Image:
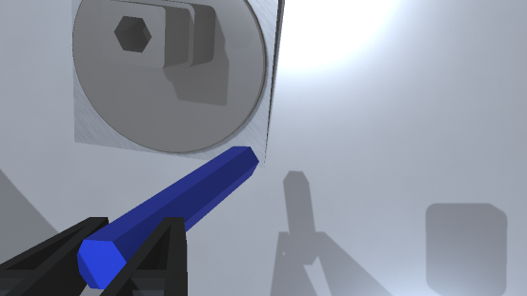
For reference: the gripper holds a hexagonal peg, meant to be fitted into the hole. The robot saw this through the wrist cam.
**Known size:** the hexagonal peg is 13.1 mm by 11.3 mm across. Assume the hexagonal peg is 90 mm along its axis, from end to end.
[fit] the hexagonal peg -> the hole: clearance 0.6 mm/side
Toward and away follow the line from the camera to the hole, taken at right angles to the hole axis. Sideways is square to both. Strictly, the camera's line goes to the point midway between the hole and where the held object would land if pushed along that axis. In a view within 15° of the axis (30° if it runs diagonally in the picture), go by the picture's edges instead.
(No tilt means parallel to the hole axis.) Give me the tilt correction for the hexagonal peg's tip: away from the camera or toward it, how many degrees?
Away from the camera, 4°
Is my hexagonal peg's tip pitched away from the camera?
No.
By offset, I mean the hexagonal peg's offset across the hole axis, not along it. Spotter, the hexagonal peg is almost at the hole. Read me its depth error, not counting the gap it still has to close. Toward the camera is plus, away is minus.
+21 mm
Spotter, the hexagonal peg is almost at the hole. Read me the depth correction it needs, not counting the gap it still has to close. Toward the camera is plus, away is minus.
-21 mm
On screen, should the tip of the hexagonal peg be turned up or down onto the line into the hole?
up
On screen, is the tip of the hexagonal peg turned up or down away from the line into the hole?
down
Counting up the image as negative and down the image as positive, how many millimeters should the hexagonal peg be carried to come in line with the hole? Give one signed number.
-58 mm
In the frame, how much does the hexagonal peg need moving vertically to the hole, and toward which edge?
58 mm, toward the top edge
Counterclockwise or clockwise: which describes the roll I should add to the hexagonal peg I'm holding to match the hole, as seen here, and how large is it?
Clockwise, 7°.
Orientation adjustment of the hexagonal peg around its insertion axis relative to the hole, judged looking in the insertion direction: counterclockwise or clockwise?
clockwise
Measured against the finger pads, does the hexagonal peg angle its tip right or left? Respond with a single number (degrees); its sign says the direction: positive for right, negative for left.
+9
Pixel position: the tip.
(242,160)
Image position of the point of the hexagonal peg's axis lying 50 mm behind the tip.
(184,203)
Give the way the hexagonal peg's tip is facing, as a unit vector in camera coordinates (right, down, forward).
[0.15, -0.26, 0.95]
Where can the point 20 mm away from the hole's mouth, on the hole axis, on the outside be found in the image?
(105,35)
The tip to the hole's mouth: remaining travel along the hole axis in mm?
7 mm
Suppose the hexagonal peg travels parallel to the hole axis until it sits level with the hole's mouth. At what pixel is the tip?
(246,156)
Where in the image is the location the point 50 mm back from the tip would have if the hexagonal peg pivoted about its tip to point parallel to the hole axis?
(199,206)
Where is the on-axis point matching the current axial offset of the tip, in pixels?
(124,34)
